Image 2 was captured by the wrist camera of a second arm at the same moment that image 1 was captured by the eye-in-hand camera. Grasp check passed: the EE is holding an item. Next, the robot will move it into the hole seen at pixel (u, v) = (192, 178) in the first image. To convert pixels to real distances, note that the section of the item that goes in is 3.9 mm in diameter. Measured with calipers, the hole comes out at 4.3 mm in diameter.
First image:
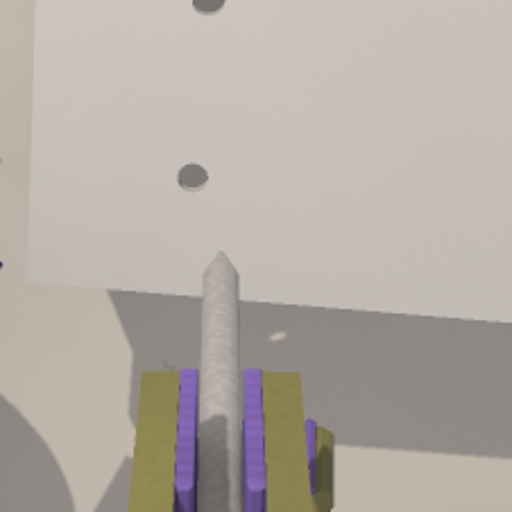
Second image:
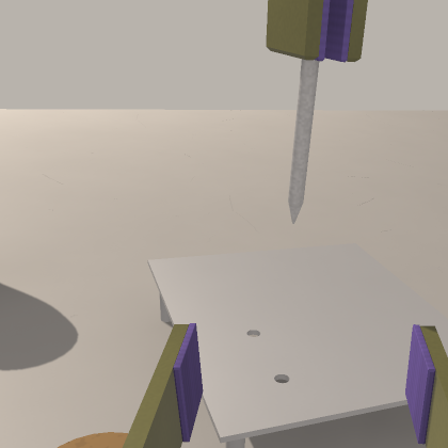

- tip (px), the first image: [220, 253]
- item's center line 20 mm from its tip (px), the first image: [220, 345]
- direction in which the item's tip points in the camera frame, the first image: [0.01, -0.53, 0.85]
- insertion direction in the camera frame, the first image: [0.01, -0.48, 0.88]
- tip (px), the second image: [293, 223]
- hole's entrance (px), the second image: [281, 378]
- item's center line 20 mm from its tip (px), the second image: [301, 144]
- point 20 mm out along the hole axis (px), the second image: [286, 316]
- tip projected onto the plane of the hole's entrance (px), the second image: [282, 360]
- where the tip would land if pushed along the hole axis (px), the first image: [221, 124]

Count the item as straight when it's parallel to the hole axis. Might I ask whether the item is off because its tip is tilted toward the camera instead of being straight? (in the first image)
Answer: Yes

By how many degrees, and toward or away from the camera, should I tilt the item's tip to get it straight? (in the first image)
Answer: 2.9 degrees, away from the camera.

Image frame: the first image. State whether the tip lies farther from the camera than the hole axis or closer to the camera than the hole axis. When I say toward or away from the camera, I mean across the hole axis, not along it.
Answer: closer

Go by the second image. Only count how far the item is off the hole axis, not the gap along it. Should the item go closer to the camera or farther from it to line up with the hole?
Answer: Closer
